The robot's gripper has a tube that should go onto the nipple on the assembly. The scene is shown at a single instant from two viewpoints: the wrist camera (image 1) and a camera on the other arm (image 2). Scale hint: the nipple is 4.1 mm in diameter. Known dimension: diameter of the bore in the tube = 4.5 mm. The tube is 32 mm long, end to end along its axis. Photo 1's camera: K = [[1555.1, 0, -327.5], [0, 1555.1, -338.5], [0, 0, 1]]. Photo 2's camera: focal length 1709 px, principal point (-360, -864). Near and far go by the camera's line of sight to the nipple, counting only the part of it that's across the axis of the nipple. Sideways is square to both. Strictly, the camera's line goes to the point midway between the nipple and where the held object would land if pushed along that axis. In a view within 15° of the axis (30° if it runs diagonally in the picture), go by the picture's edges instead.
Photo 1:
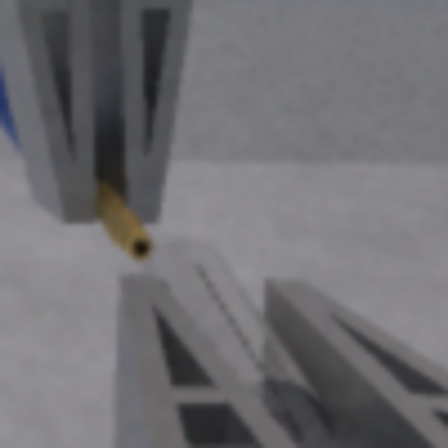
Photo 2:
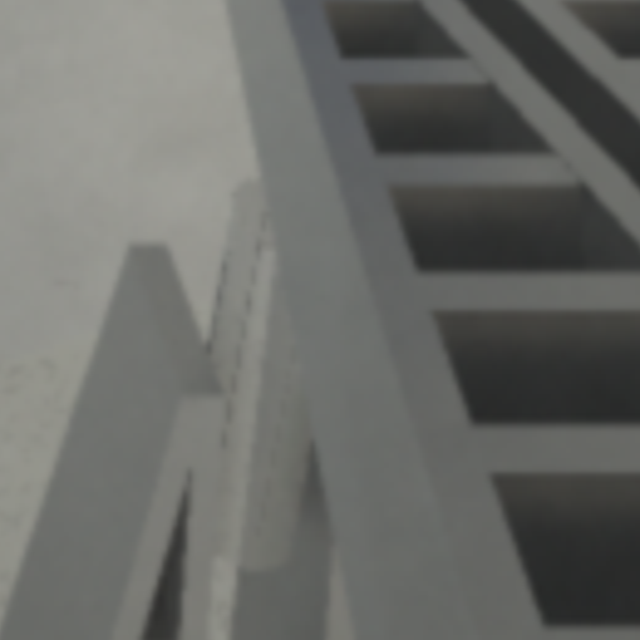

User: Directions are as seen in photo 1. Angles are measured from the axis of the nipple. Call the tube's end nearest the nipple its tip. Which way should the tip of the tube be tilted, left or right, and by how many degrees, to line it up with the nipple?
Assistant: Left, 6 degrees

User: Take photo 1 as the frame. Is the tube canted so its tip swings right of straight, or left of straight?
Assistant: Right

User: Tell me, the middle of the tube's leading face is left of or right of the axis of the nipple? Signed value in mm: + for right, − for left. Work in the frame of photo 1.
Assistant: 1

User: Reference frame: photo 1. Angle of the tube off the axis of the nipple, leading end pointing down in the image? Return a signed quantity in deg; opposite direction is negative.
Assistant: 0

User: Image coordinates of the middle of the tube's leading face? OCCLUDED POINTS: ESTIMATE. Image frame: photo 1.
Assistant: (186, 283)

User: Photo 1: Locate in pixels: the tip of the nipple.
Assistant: (140, 247)

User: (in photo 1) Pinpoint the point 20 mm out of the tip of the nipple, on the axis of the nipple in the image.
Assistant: (203, 325)

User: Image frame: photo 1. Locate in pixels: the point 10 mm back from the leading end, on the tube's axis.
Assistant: (209, 324)

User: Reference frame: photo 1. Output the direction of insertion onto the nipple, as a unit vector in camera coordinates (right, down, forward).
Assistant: [-0.01, -0.01, 1.00]

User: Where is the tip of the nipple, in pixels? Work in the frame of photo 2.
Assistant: (282, 94)

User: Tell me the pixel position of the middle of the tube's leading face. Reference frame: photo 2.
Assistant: (291, 216)

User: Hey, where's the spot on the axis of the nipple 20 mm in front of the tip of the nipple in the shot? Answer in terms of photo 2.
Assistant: (271, 290)

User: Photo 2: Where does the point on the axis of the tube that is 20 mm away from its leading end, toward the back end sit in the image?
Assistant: (256, 407)

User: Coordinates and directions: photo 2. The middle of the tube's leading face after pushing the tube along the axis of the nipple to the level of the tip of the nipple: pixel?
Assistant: (298, 100)

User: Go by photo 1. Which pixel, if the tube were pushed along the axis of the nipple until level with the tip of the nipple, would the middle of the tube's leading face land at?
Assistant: (150, 241)
